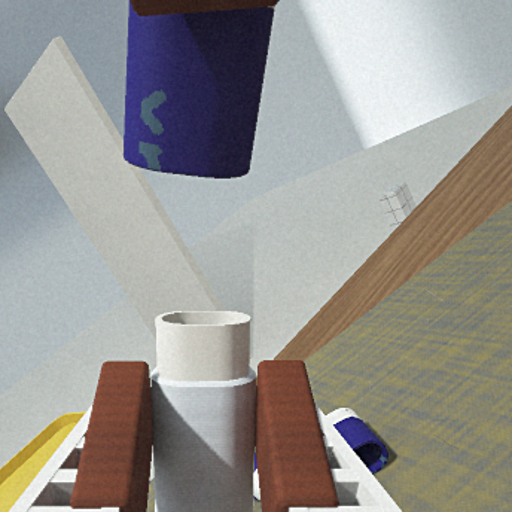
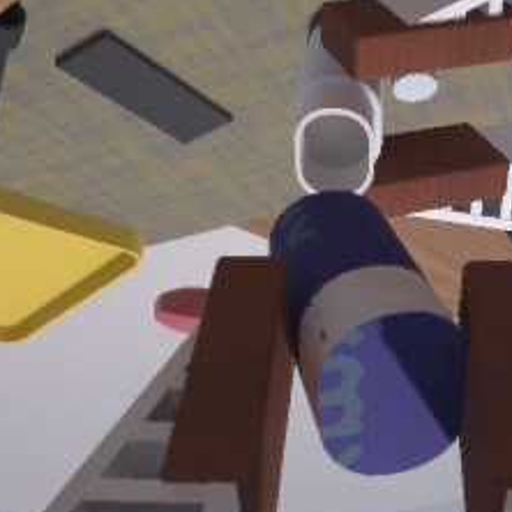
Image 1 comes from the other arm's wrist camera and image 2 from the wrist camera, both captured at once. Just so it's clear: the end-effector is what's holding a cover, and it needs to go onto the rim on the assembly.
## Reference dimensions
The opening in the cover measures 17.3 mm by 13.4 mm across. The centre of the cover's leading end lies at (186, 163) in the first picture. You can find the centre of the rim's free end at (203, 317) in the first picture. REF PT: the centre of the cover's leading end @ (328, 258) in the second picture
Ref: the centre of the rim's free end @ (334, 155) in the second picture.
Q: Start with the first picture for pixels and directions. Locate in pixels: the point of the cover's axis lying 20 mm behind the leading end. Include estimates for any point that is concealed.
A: (200, 17)

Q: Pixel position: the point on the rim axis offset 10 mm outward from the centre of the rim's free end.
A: (202, 259)

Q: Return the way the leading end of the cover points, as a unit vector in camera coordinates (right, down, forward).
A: [-0.11, 0.85, 0.52]

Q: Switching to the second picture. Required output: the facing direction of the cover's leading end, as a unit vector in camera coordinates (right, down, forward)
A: [-0.25, -0.44, 0.86]

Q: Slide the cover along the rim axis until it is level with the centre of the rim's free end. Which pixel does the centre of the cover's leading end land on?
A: (337, 169)

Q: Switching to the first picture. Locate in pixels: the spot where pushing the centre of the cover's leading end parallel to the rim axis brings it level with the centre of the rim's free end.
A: (188, 318)

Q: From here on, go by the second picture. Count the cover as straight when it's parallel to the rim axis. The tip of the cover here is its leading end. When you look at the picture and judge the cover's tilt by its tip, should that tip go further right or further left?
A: The tip should go further right.

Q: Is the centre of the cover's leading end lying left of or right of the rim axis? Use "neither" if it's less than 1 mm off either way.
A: neither

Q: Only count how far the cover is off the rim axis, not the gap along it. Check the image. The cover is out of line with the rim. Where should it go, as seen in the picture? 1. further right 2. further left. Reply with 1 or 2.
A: 2

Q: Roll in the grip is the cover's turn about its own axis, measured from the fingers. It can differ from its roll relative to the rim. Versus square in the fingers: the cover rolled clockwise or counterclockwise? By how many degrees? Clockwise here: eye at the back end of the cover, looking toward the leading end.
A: Counterclockwise, 1 deg

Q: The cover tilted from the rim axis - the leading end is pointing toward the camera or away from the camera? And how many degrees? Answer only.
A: Away, 9 deg

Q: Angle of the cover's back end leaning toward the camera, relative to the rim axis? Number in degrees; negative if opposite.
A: 9

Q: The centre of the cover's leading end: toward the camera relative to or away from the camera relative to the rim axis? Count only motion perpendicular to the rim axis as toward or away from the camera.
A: Away

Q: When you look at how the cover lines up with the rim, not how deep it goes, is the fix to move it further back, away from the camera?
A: No
